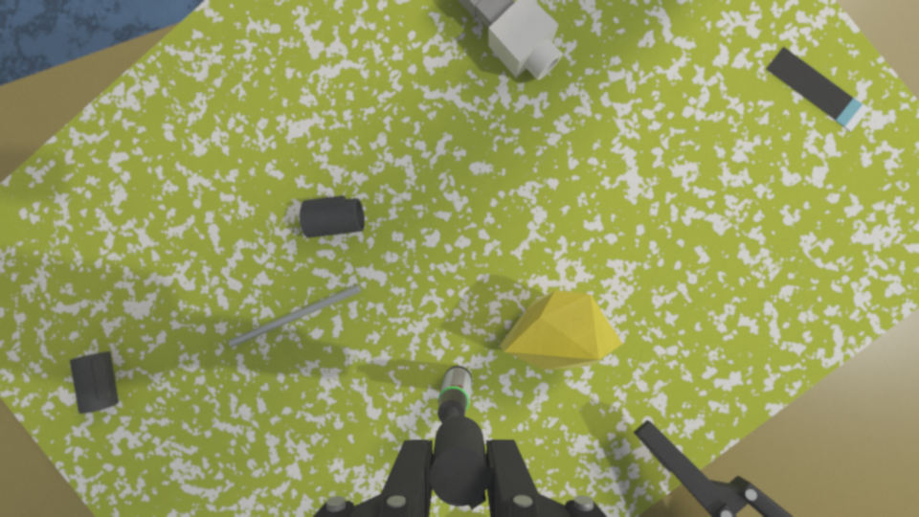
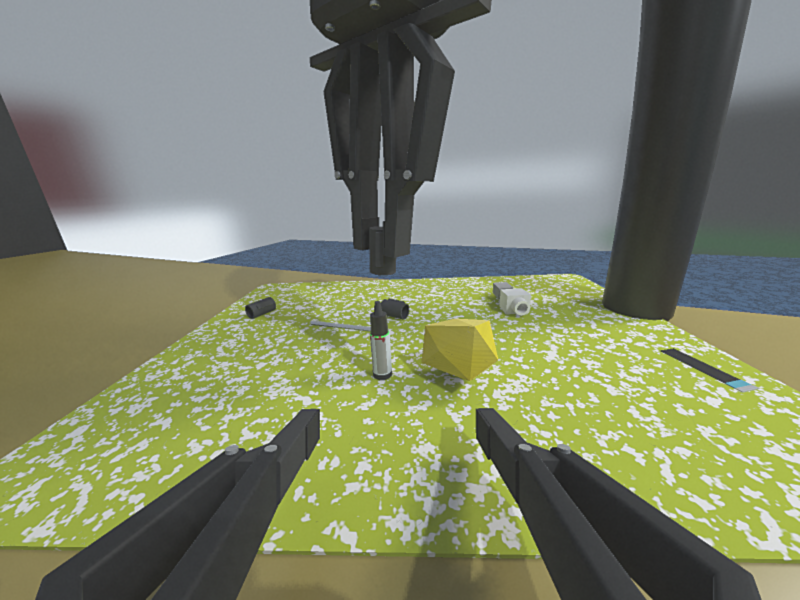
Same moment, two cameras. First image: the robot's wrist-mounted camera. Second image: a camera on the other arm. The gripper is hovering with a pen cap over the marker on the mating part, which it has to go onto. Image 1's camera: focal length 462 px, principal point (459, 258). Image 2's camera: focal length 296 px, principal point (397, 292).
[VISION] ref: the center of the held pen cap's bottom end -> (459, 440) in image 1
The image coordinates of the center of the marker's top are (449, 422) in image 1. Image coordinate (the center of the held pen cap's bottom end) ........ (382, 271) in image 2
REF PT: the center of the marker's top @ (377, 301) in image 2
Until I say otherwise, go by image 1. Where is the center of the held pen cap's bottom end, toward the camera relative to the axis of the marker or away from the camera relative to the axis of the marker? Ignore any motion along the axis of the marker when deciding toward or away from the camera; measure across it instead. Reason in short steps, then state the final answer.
Image 1: leading end at (459, 440), marker at (449, 422)
Image 2: leading end at (382, 271), marker at (377, 301)
Let g be the gap along the axis, d the offset away from image 1's camera, and s the offset to the right in image 1
s ≈ 5.1 mm
In image 1 it looks 5.6 mm out along the axis: 0.37 g + 0.93 d - 0.03 s = 5.6
In image 2 it looks 21.1 mm out along the axis: 0.93 g - 0.21 d - 0.3 s = 21.1
Solving: g = 23.6 mm, d = -3.2 mm
=> Toward

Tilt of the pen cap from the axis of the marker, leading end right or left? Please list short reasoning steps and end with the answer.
Leading end at (459, 440)
30 mm back along its center line: (459, 475)
If it were straight, that would be at (454, 479)
The difference has a component of 4.4 px right
At about 3.12 px/mm, that's 4.4 / 3.12 = 1.4 mm
Its rear end leans asin(1.4 / 30) = 3° that way, so its leading end points left
=> Left

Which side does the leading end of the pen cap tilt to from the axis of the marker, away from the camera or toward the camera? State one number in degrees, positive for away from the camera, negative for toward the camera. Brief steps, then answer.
If it were straight, the pen cap would be seen about 24° from end-on
It's seen about 21° from end-on
Its rear end leans 24 - 21 = 3° toward the camera, so its leading end points away from the camera
=> +3
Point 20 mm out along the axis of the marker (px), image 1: (445, 441)
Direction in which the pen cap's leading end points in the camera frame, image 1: [0.00, 0.01, 1.00]
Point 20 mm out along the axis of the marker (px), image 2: (375, 276)
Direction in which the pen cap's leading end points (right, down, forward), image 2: [-0.02, 0.94, 0.34]
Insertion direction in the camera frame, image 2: [0.05, 0.94, 0.34]
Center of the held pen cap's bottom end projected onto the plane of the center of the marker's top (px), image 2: (384, 302)
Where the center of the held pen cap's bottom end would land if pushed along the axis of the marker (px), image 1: (462, 417)

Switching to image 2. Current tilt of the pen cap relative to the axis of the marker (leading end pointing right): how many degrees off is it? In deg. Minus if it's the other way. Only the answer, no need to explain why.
-4

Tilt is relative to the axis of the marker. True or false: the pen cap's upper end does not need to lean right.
true
